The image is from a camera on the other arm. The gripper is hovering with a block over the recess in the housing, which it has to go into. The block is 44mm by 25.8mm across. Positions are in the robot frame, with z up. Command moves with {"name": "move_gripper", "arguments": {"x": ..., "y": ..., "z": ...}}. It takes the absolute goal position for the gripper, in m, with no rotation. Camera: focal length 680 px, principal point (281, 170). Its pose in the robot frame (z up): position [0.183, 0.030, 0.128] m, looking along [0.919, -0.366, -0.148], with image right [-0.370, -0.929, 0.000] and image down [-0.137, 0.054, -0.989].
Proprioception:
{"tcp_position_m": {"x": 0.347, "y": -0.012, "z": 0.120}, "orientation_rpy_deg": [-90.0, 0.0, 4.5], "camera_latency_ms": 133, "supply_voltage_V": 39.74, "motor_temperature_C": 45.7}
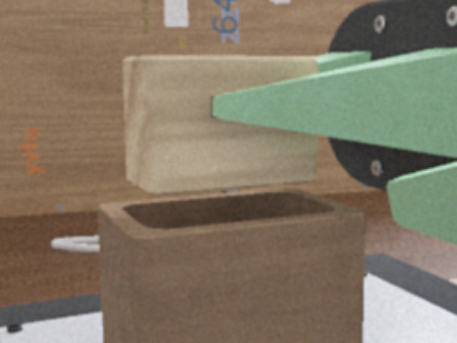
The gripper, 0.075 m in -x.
{"name": "move_gripper", "arguments": {"x": 0.272, "y": -0.012, "z": 0.120}}
